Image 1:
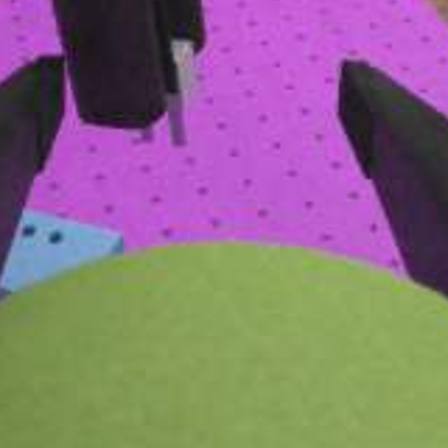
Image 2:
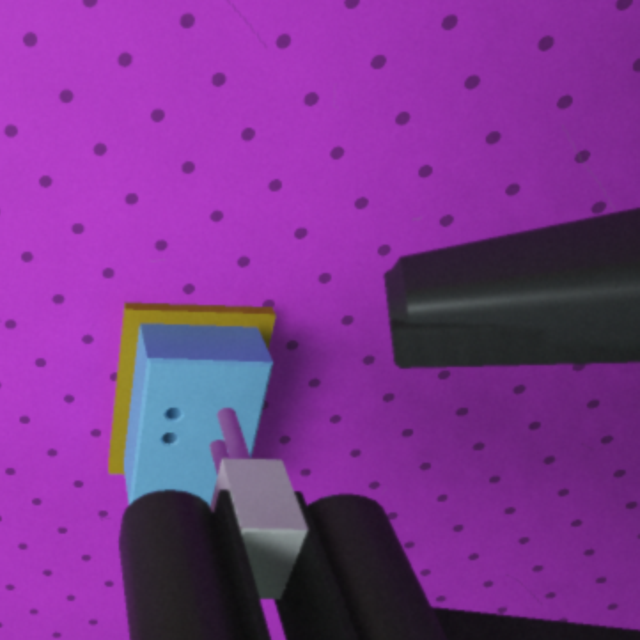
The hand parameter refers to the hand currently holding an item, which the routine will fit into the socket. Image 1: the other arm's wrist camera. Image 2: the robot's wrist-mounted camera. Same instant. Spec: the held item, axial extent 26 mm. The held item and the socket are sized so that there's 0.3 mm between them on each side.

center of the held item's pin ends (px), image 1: (163, 141)
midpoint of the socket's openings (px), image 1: (41, 234)
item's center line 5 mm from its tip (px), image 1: (160, 124)
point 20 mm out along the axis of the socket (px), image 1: (32, 177)
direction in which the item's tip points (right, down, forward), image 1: [0.11, 0.79, 0.60]
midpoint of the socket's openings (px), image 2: (172, 427)
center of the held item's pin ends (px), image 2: (222, 430)
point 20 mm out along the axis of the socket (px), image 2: (186, 489)
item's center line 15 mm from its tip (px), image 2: (244, 503)
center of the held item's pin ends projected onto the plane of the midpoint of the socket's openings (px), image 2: (183, 305)
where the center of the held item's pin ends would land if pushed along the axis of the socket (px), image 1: (168, 260)
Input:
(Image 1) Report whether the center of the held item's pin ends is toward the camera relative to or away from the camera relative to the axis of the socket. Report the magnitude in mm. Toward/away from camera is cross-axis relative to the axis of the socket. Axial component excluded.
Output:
15.2 mm toward
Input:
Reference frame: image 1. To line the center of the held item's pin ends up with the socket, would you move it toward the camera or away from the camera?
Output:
away
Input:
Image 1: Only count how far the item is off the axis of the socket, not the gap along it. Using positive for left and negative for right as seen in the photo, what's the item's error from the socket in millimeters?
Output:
-32.4 mm
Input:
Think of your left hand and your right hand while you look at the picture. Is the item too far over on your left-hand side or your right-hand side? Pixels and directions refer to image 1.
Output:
It's too far over on the right-hand side.
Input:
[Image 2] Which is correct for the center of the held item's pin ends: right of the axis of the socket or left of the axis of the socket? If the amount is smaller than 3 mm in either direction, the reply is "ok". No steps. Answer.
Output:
right
